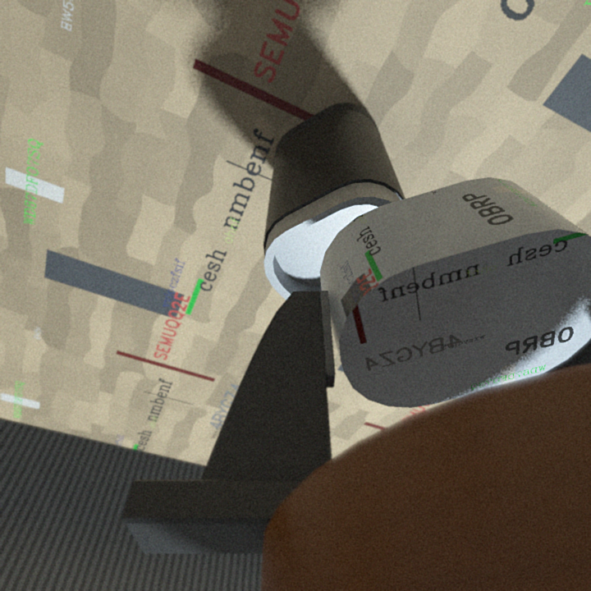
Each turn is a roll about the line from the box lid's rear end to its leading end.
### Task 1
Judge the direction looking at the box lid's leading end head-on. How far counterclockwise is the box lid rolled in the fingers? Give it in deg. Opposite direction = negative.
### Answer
-15.5
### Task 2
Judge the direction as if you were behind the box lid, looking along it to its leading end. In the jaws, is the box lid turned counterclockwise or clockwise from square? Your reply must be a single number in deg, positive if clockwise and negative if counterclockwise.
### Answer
-15.5
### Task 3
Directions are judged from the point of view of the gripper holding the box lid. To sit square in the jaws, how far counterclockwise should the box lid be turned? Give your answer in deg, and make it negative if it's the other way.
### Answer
-15.5
